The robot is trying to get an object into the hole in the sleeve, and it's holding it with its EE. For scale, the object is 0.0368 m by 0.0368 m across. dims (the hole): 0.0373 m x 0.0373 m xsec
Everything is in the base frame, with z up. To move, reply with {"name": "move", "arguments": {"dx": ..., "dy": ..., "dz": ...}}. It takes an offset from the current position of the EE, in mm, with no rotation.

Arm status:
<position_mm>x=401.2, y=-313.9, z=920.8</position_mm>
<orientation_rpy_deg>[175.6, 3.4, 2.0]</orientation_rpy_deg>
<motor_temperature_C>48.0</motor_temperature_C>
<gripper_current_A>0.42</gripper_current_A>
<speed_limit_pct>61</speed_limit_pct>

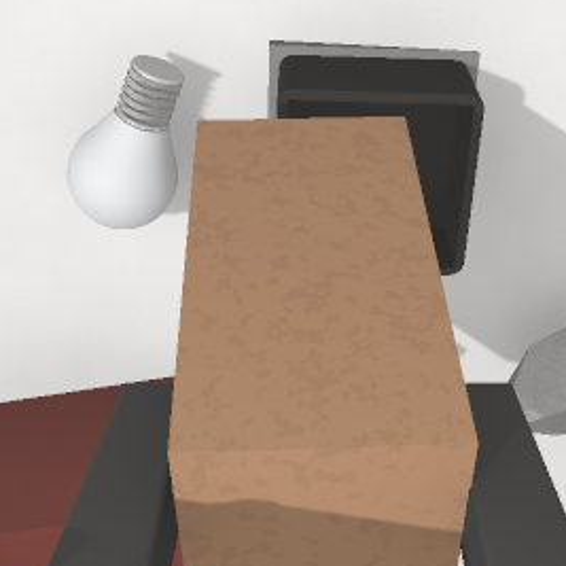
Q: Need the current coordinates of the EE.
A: x=401.2, y=-313.9, z=920.8
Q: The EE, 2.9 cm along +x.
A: {"name": "move", "arguments": {"dx": 29.0, "dy": 0.0, "dz": 0.0}}
